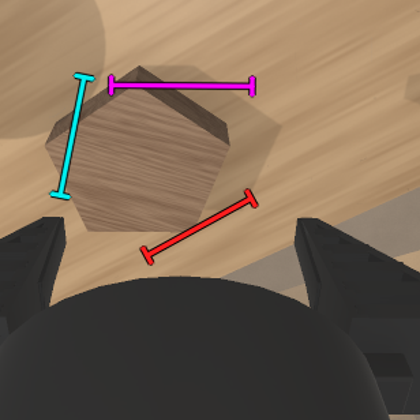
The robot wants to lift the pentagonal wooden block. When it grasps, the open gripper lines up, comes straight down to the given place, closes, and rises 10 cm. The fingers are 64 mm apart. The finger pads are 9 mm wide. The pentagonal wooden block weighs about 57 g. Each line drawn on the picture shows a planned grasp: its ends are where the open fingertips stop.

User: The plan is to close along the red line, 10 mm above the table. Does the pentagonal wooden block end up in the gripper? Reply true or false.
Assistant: false
